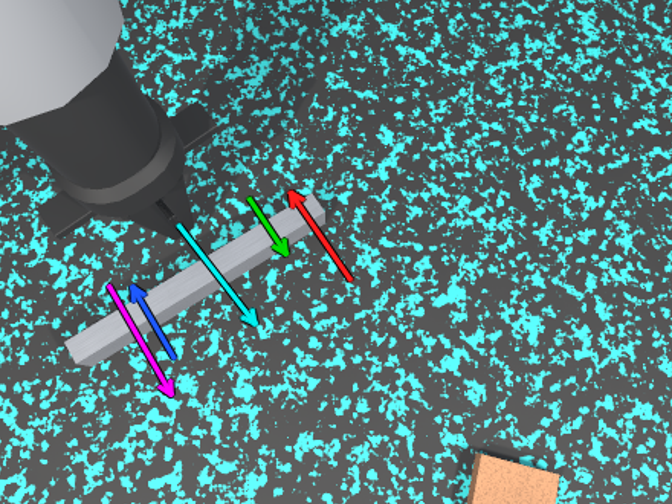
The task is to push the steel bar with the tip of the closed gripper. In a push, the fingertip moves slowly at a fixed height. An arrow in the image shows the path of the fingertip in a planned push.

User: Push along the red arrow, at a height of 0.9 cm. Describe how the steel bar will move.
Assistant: It slides, and turns counterclockwise by about 20° (seen from above).
